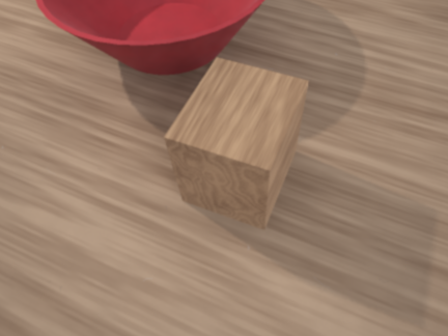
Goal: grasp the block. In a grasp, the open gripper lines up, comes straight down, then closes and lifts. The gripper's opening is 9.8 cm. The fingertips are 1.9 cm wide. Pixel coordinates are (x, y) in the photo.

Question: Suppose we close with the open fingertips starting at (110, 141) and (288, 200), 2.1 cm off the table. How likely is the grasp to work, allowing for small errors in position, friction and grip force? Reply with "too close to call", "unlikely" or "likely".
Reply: likely
